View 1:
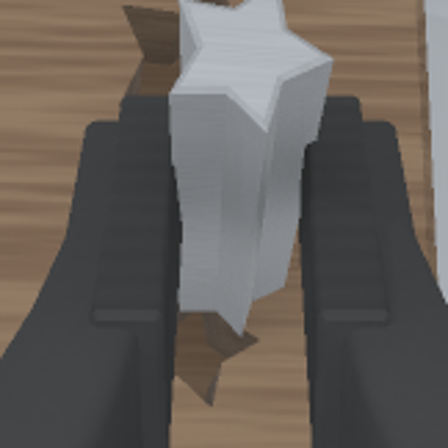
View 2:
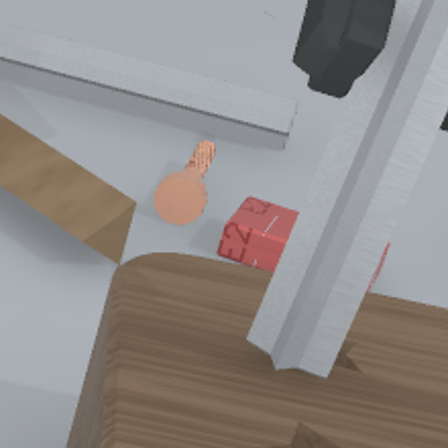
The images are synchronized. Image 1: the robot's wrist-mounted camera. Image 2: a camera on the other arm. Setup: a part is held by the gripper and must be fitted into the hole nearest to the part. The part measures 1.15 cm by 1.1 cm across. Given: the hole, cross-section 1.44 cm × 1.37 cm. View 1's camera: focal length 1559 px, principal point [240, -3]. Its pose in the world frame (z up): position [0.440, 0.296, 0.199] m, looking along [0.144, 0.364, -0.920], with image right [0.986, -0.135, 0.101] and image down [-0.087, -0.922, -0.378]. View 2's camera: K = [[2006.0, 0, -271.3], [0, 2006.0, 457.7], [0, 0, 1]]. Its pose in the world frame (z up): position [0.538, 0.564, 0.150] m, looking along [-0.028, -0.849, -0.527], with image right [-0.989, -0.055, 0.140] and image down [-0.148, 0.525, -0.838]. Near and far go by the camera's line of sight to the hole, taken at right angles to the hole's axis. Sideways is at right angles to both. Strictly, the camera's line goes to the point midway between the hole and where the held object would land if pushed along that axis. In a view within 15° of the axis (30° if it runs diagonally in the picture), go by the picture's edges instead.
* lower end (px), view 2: [289, 356]
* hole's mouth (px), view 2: [314, 347]
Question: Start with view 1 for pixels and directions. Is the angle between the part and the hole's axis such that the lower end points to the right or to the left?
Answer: right
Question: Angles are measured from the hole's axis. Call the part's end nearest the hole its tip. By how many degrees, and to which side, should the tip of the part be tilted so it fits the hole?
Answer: 4° to the left
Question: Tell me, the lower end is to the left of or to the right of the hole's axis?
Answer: right
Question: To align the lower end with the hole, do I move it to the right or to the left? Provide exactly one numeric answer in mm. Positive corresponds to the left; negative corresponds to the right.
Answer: +3.9
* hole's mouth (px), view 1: [190, 338]
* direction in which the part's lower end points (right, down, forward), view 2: [-0.21, 0.81, 0.55]
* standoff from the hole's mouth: 0.8 mm
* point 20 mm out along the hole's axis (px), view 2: [360, 212]
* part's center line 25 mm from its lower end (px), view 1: [232, 219]
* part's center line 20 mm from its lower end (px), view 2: [347, 223]
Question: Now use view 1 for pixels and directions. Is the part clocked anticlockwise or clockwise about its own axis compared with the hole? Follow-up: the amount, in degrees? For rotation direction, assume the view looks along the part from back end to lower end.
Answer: 5 degrees clockwise
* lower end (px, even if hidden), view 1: [227, 282]
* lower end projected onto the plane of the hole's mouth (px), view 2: [288, 361]
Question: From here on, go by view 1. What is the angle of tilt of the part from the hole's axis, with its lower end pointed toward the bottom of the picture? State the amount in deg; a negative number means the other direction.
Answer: +1
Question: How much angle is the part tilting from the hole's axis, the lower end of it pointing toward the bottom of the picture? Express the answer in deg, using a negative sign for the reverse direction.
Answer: +1
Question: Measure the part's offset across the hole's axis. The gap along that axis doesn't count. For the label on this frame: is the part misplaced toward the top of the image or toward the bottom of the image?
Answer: Top
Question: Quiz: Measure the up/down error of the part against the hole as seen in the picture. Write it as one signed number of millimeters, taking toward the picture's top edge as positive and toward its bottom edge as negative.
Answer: +5.9 mm
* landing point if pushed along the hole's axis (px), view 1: [227, 284]
